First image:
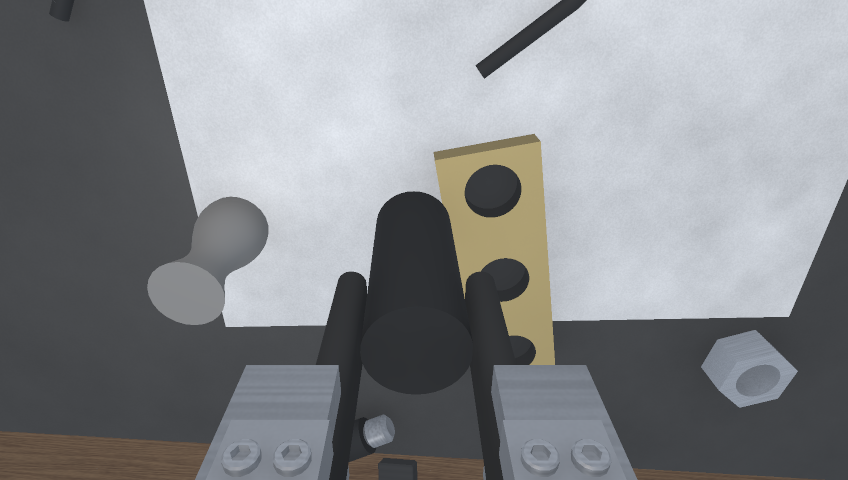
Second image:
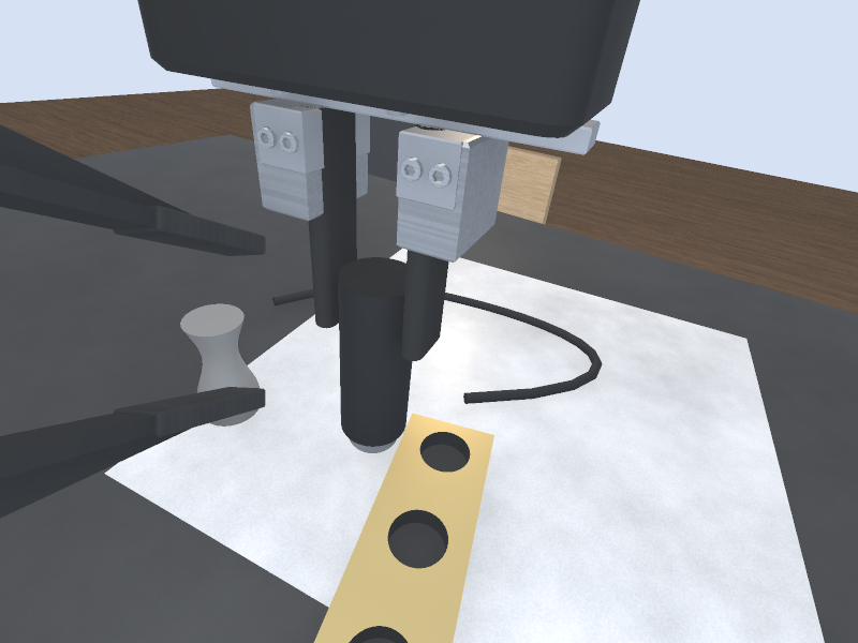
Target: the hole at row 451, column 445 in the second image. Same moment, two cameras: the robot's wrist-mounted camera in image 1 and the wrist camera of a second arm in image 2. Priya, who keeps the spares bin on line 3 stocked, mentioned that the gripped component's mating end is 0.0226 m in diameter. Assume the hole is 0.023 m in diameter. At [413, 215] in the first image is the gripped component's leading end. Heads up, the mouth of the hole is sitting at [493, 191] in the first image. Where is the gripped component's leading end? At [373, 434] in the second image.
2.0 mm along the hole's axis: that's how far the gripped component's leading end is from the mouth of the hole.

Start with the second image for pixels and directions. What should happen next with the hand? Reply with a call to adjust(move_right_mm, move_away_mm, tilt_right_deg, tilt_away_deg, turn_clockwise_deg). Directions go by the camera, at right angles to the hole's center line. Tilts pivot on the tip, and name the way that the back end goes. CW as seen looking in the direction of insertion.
adjust(33.5, -4.1, 0, 0, 0)
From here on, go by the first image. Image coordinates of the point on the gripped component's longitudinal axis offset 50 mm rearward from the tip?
[415, 282]
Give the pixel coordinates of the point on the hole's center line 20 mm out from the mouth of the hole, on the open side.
[501, 212]
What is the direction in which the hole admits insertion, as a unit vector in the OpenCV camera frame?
[-0.01, -0.47, 0.88]
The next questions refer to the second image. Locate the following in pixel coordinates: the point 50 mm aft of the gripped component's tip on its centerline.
[376, 349]
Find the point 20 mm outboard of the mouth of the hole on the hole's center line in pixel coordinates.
[450, 420]
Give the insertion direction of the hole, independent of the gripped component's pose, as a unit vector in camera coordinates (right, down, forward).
[-0.09, 0.82, 0.56]
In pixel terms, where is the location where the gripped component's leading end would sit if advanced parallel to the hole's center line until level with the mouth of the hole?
[373, 437]
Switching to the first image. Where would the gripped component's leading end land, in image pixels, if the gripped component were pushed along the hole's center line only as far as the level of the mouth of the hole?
[413, 213]
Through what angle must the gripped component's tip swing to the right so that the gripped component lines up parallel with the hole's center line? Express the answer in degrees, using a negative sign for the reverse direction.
1
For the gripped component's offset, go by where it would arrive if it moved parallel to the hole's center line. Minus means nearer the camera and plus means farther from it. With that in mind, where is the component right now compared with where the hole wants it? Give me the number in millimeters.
+3 mm
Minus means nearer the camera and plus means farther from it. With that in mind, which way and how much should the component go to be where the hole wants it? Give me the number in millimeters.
-3 mm
